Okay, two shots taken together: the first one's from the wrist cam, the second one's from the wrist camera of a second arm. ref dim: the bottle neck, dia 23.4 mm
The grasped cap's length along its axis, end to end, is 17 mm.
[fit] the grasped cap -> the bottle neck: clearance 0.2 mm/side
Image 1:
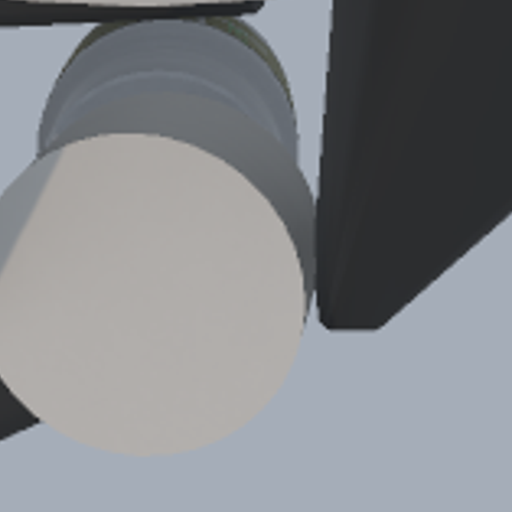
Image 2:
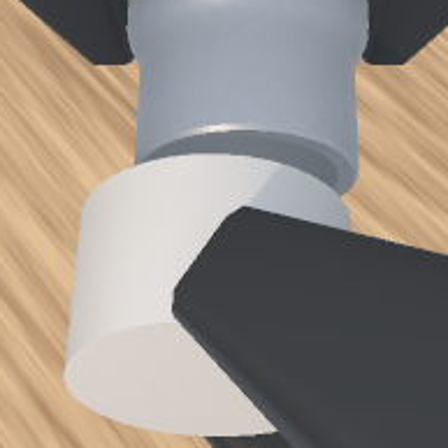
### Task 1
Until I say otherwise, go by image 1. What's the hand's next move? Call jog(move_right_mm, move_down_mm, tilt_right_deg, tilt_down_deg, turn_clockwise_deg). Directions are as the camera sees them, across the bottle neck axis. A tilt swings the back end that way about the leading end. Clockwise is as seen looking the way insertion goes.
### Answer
jog(-1.1, -3.0, 7, -1, 0)
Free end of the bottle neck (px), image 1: [159, 196]
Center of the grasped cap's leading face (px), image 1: [169, 241]
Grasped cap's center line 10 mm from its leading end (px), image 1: [150, 274]
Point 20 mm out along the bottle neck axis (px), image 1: [149, 256]
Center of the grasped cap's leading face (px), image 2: [216, 223]
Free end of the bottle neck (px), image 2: [246, 177]
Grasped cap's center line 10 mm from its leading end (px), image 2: [213, 314]
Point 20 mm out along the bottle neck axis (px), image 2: [244, 370]
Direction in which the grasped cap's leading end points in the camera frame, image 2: [0.01, -0.79, 0.62]
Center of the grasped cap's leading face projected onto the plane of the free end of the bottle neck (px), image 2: [217, 181]
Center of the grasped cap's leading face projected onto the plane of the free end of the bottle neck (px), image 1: [171, 228]
